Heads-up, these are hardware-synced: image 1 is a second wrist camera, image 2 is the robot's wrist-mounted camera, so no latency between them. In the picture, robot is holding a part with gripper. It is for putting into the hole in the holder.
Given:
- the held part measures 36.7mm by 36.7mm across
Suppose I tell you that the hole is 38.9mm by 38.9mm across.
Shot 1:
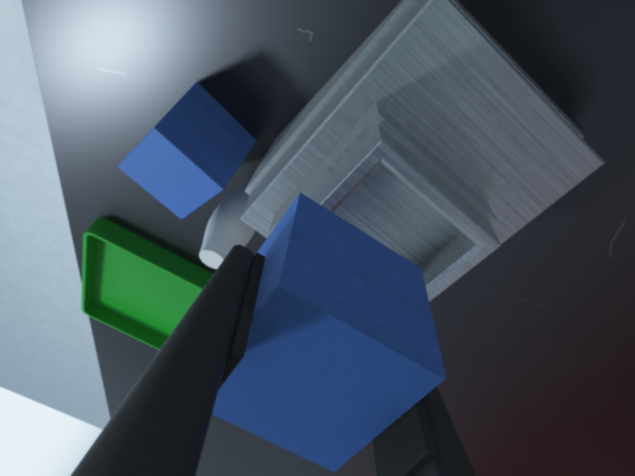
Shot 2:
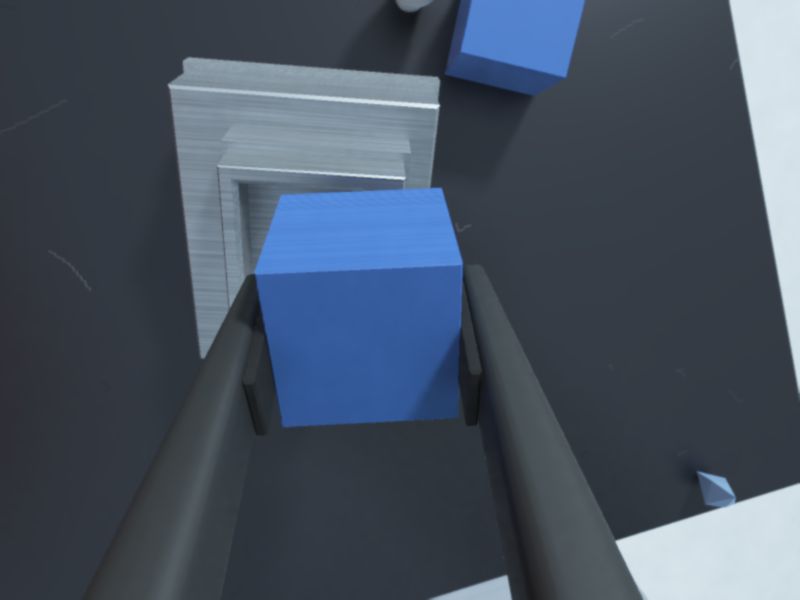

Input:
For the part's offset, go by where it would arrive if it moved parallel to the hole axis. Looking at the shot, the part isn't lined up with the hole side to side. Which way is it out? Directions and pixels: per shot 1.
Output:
Left

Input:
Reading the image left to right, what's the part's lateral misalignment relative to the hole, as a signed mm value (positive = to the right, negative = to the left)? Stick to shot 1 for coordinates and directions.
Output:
-17 mm

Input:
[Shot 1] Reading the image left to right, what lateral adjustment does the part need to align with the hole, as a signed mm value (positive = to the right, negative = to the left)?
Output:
+17 mm

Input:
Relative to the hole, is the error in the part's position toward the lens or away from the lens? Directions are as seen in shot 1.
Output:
Toward the lens

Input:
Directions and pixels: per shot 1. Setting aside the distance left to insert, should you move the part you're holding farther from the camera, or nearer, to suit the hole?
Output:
Farther

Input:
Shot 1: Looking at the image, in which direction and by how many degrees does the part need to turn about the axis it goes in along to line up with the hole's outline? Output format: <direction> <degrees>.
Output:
clockwise 6.4

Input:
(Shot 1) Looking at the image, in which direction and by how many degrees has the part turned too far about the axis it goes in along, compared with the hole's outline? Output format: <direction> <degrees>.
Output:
counterclockwise 6.4
